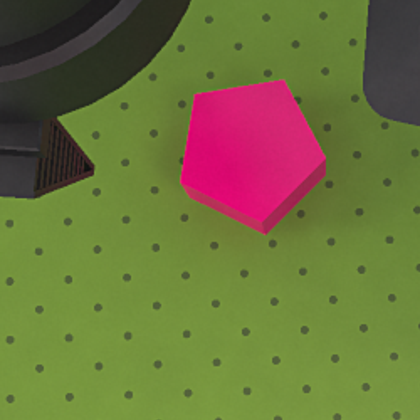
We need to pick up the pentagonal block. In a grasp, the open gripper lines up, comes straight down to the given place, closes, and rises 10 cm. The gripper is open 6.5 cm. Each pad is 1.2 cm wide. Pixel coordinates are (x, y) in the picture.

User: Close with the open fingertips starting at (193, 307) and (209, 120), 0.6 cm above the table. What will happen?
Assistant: A finger hits the pentagonal block on the way in.
